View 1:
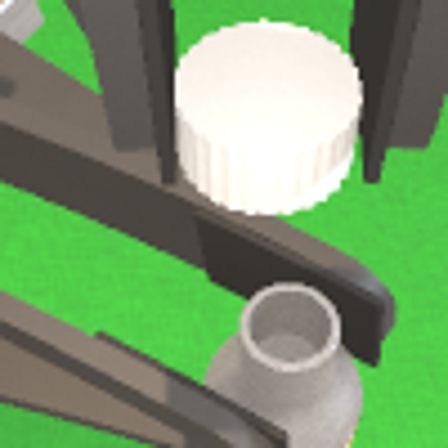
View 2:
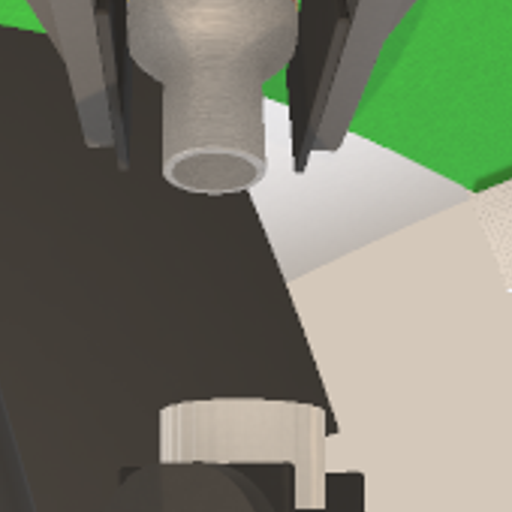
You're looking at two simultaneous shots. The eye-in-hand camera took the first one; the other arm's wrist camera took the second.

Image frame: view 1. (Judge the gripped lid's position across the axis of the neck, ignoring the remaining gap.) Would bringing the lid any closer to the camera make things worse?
No
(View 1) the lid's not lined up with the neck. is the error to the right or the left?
to the left
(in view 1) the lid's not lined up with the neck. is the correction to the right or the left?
to the right
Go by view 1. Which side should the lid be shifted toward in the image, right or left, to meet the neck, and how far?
Right, 4.6 mm
